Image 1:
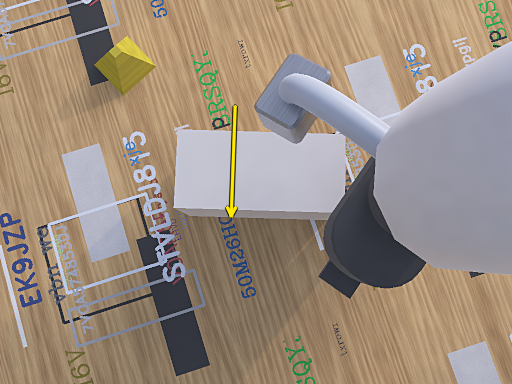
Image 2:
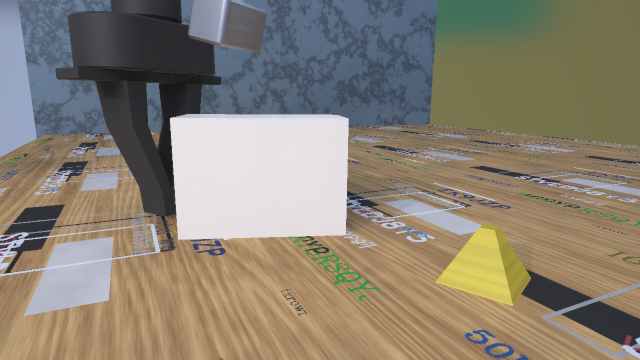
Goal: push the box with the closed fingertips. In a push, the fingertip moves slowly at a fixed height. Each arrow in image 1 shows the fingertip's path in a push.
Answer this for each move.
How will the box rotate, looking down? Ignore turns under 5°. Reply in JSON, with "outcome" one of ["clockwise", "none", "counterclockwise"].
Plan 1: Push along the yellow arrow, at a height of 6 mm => {"outcome": "counterclockwise"}
